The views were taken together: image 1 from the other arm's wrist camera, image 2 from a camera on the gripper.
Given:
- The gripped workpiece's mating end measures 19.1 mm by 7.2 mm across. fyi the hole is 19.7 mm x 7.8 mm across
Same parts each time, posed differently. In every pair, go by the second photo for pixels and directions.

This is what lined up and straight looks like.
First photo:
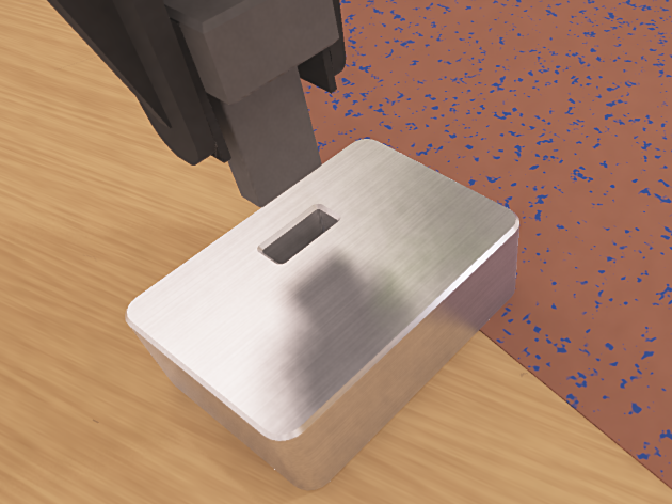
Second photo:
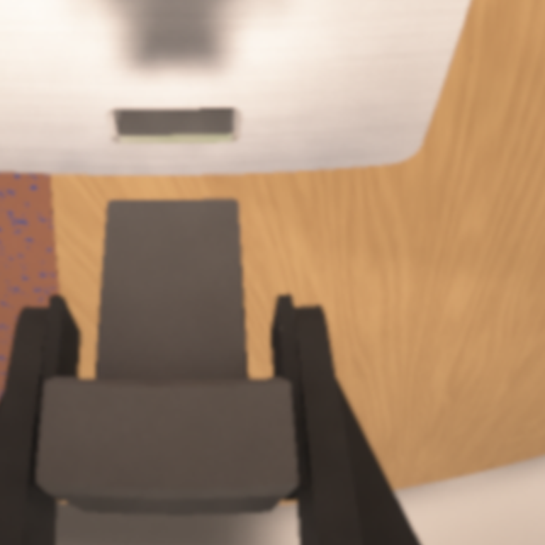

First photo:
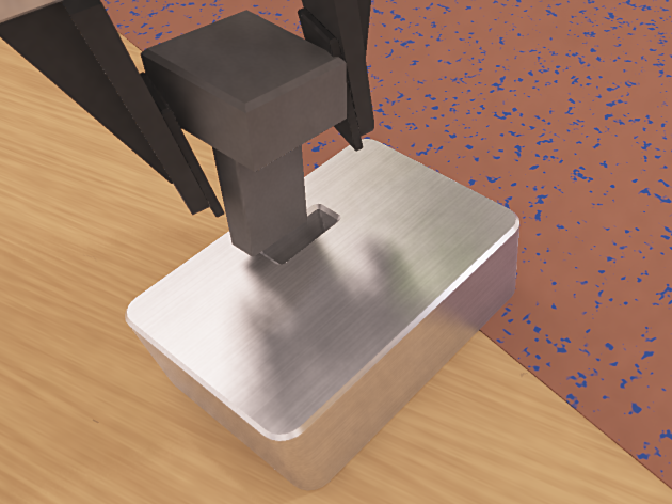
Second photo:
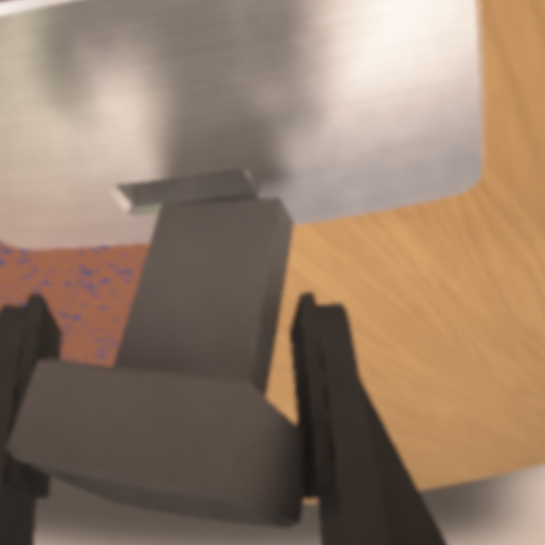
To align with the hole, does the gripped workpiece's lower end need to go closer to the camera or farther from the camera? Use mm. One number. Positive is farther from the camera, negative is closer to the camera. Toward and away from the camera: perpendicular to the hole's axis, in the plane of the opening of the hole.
-2

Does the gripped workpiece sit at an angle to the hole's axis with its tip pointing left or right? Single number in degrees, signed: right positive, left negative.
10

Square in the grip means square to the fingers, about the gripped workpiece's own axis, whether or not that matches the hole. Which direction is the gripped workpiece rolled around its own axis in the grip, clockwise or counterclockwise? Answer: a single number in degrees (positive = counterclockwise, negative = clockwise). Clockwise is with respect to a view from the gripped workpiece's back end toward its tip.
22

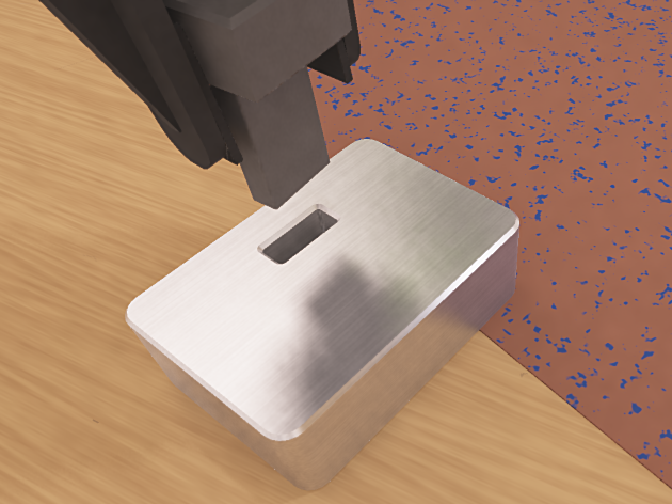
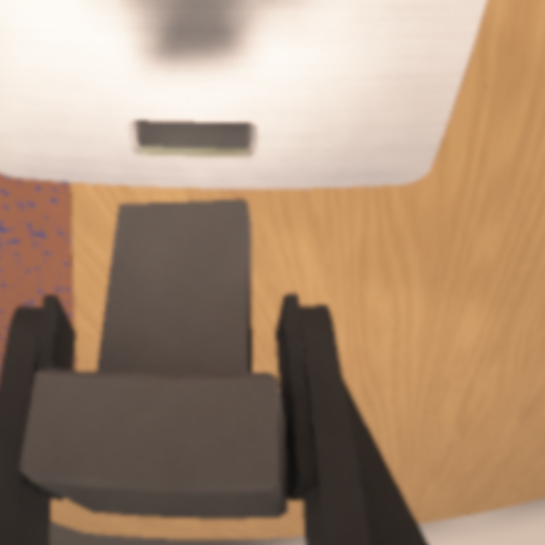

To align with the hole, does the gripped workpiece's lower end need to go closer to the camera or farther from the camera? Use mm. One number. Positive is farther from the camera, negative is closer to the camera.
4

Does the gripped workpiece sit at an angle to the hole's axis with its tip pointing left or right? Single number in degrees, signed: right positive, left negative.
0

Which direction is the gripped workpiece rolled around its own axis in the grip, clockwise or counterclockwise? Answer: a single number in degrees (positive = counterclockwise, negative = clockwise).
7

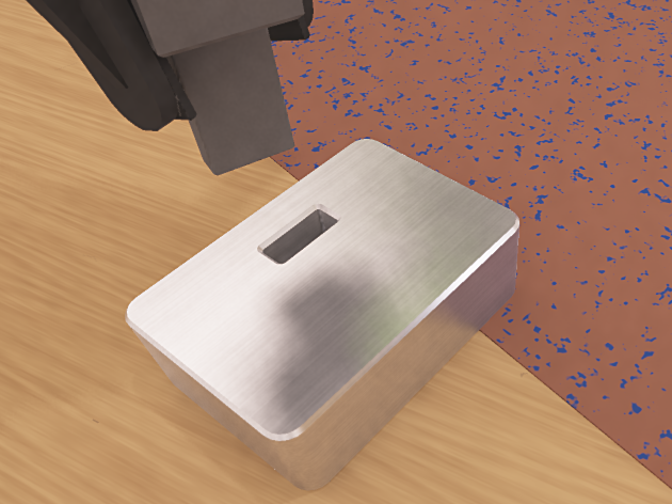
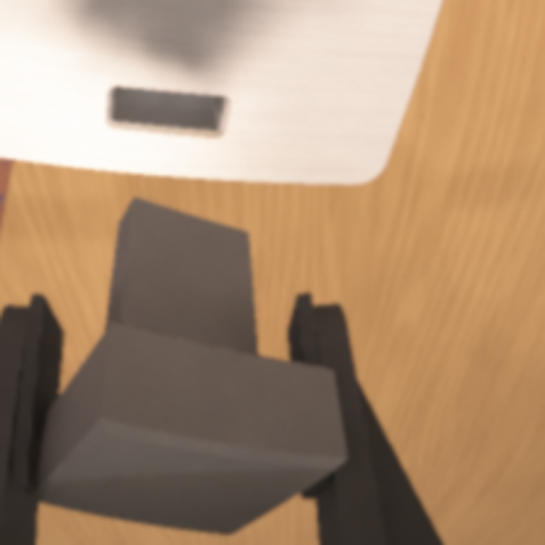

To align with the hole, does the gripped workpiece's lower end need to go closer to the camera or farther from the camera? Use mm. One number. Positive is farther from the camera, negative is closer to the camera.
-5

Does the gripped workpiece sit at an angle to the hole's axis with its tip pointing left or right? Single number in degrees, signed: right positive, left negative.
3

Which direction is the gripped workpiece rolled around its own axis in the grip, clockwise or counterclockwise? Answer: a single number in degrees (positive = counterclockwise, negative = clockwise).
-25

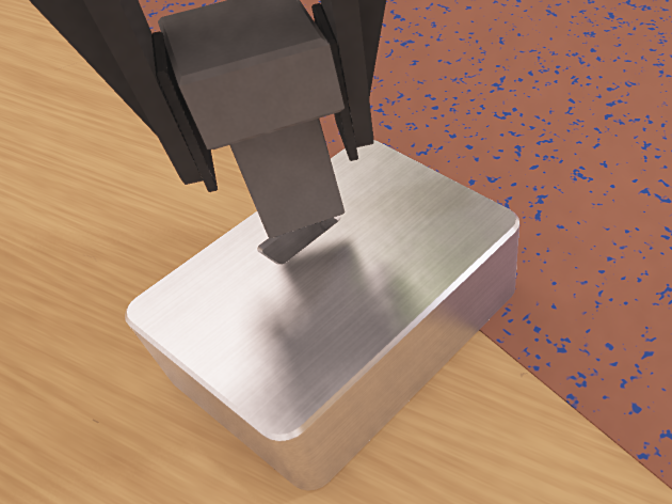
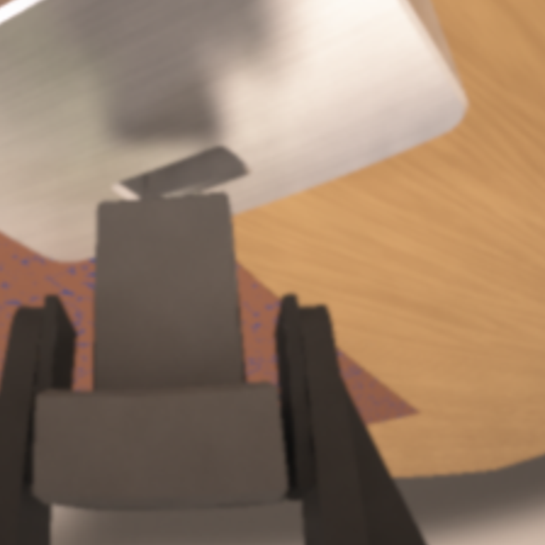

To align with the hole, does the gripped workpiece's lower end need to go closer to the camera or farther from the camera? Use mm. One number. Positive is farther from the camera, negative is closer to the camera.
3

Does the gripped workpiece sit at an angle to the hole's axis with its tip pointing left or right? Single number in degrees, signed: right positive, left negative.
-2

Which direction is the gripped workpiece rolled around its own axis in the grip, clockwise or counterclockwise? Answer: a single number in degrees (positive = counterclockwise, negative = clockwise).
6
